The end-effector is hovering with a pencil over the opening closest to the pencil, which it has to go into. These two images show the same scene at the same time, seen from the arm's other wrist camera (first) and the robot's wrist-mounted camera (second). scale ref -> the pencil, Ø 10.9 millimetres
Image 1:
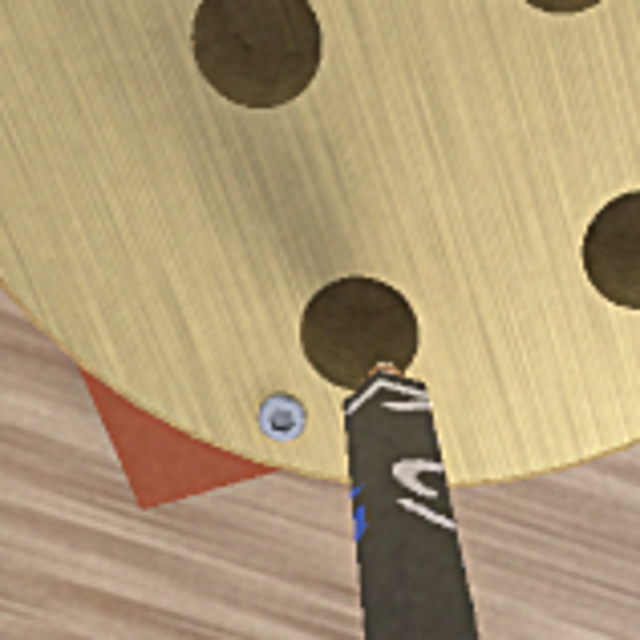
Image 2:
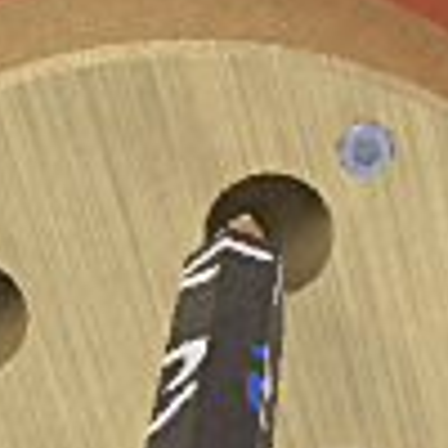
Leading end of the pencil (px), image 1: [382, 365]
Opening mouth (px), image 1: [359, 334]
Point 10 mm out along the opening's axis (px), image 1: [356, 363]
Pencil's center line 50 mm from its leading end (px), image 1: [408, 540]
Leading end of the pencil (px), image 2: [245, 218]
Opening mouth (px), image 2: [268, 236]
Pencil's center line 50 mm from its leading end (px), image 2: [213, 426]
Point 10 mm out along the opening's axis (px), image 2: [271, 270]
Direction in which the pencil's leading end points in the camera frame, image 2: [0.11, -0.53, 0.84]
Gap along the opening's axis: 3 mm
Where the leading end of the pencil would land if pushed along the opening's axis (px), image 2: [245, 210]
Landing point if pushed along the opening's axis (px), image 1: [382, 357]
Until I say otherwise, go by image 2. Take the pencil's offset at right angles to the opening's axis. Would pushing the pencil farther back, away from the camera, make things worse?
No
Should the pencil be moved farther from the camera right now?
Yes
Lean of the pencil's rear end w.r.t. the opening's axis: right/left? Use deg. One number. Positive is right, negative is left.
-4
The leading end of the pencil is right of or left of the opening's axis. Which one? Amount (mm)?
Left, 2 mm
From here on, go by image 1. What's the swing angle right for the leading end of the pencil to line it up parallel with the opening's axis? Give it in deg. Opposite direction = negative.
4
